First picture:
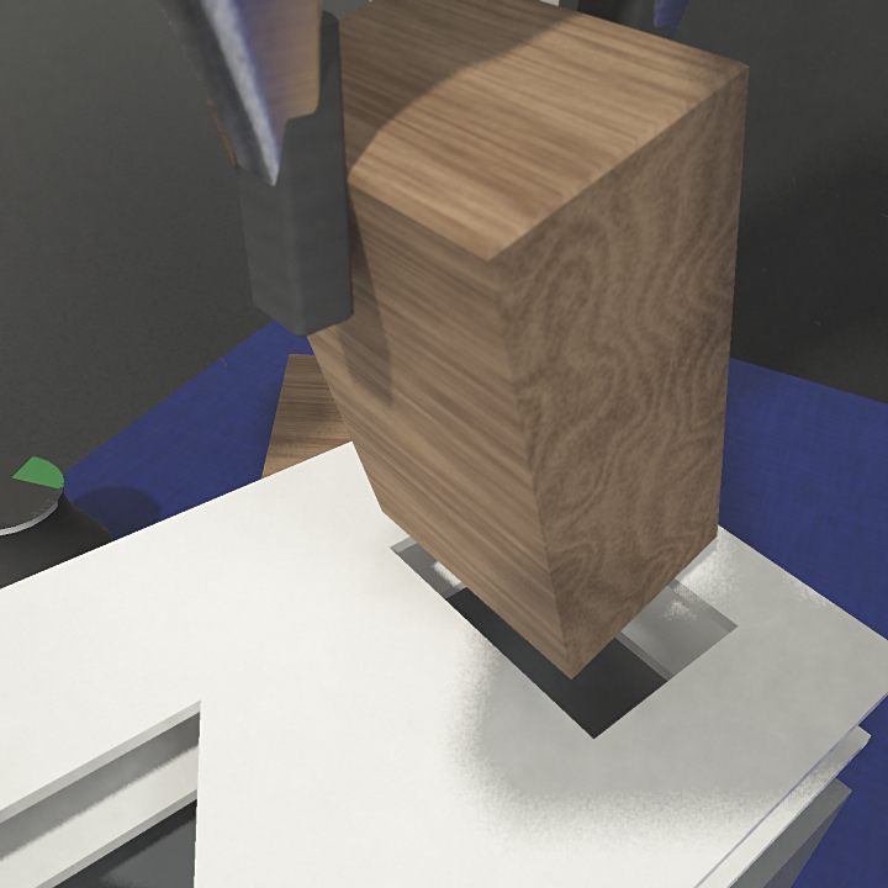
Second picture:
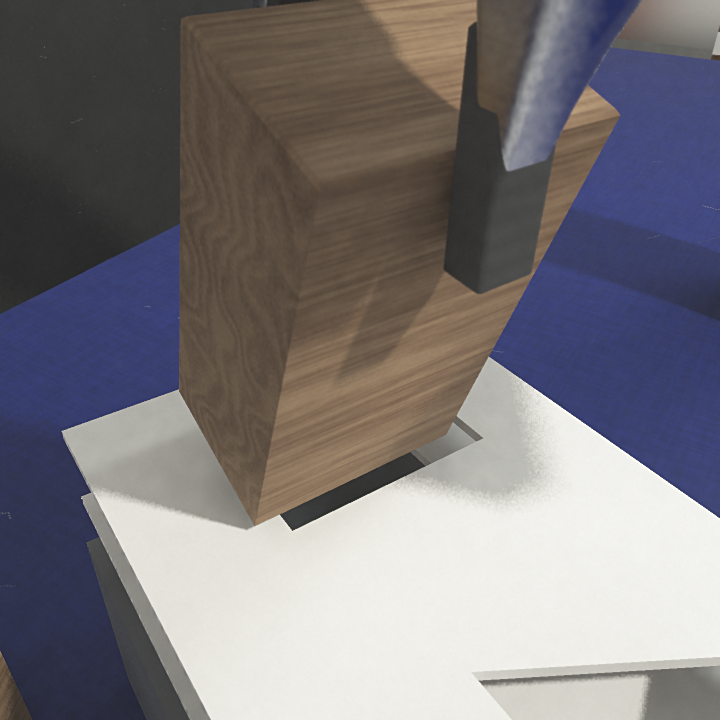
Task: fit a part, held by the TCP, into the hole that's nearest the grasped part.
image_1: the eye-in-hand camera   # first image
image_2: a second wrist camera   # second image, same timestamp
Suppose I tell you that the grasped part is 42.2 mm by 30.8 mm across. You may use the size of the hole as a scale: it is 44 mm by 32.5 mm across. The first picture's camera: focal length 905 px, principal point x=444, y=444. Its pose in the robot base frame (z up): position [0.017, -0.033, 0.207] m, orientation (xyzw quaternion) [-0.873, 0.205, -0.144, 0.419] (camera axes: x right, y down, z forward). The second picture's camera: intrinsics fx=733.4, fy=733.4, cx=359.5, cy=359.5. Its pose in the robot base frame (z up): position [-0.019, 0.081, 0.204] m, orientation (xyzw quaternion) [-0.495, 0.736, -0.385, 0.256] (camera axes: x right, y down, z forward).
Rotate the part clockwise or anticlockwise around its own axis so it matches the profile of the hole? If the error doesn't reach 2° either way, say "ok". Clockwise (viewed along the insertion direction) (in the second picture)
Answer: ok
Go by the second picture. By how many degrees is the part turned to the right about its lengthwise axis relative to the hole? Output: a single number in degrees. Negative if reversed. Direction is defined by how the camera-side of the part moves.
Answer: 0
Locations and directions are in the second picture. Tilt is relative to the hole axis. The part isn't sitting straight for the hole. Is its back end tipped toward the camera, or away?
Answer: Toward
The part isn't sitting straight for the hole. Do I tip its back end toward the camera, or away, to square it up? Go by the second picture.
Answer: Away
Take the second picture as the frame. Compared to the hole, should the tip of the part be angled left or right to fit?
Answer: Right.
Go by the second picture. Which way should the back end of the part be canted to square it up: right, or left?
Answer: It should be canted left.
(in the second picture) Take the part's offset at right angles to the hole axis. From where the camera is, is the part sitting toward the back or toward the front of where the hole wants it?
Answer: front
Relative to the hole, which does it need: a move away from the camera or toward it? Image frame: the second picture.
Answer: away
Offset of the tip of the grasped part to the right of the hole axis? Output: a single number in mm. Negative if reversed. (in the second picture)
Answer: -6.3
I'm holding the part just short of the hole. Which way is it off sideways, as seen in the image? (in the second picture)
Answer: Left.
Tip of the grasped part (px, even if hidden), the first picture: x=541, y=525
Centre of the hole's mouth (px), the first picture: x=559, y=585
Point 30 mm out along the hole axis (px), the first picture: x=594, y=430
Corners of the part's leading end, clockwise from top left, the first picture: x=387, y=513, x=517, y=406, x=711, y=538, x=571, y=676
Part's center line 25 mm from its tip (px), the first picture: x=520, y=421
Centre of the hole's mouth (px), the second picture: x=347, y=433
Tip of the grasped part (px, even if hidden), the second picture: x=315, y=415
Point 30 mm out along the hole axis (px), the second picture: x=346, y=305
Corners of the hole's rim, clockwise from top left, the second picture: x=213, y=429, x=388, y=360, x=483, y=438, x=292, y=531
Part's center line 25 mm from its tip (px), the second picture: x=336, y=333
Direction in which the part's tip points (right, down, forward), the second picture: [-0.19, 0.60, 0.78]
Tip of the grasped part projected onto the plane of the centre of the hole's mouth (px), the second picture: x=316, y=442
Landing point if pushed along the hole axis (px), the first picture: x=534, y=557
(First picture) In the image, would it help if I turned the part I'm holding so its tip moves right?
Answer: No
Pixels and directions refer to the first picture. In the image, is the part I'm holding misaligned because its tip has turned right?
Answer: Yes
